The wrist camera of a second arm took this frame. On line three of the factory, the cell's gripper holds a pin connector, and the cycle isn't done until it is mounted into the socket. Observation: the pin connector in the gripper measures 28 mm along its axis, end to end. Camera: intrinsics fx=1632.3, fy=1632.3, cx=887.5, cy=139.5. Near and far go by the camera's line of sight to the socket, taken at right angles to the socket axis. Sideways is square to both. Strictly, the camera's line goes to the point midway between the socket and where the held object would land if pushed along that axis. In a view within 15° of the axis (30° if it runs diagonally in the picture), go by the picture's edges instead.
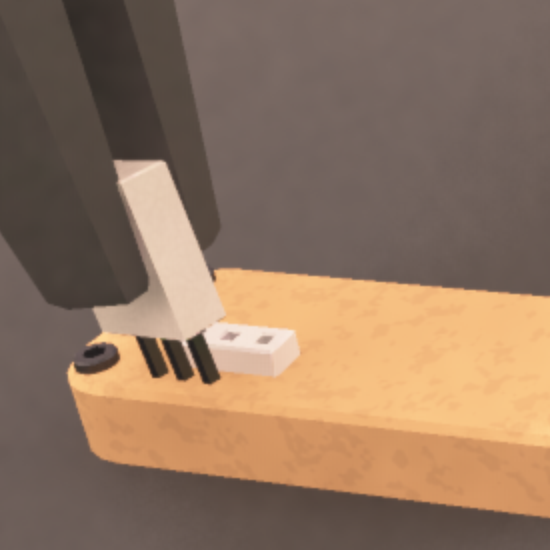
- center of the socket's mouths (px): (229, 334)
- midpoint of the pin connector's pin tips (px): (186, 377)
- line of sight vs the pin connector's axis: 70 deg
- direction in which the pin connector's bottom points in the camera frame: [0.21, 0.92, 0.34]
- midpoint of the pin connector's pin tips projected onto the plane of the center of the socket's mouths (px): (190, 392)
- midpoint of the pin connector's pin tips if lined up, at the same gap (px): (226, 320)
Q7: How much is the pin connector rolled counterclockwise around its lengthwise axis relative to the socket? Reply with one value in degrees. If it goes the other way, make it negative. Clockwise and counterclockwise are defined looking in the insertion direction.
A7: -15
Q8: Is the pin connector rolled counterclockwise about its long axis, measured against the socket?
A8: no
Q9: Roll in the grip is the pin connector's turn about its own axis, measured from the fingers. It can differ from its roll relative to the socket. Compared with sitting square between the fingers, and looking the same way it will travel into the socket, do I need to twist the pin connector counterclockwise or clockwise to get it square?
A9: counterclockwise
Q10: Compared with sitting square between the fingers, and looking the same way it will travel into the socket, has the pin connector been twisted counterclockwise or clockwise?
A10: clockwise
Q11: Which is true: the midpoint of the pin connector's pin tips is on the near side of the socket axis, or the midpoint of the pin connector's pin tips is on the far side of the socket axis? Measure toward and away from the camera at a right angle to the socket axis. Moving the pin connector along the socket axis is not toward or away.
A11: near side
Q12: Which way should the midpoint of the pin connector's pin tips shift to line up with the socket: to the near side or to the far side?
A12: far side
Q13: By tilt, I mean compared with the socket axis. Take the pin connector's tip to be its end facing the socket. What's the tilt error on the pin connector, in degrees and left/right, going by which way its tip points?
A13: 6° right
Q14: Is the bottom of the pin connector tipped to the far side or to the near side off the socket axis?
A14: near side
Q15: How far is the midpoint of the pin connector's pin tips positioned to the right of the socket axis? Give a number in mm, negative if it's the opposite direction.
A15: -6.2
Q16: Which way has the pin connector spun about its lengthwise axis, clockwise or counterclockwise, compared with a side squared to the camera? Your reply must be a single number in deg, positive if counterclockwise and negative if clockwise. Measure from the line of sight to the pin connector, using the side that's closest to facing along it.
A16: 30
